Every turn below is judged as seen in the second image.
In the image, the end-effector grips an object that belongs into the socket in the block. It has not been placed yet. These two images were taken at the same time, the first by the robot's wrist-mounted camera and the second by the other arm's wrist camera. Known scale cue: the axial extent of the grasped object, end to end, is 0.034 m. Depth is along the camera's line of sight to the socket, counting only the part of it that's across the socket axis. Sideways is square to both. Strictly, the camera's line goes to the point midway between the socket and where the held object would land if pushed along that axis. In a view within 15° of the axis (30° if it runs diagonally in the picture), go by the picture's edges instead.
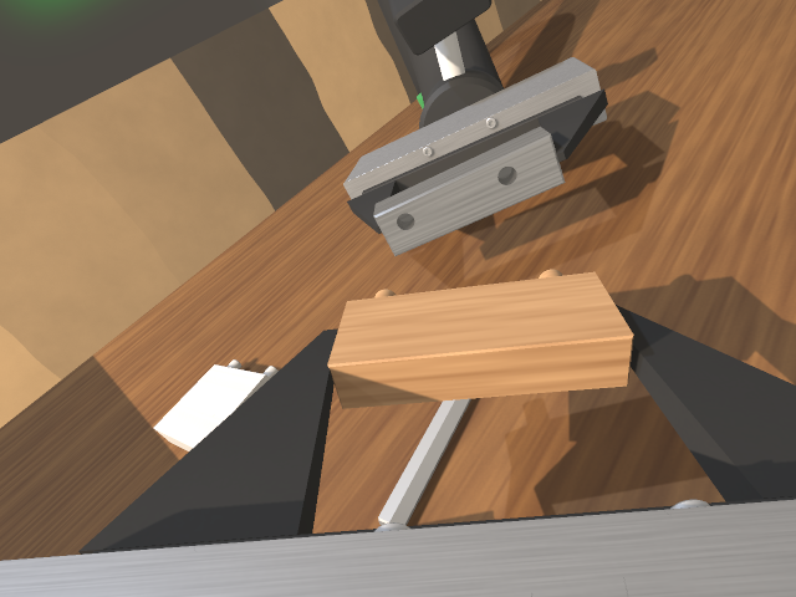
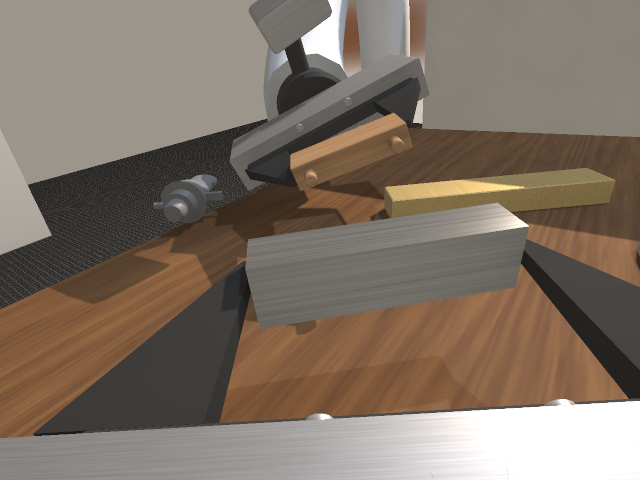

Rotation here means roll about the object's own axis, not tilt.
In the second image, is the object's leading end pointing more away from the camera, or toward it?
toward

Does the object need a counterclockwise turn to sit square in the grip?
yes
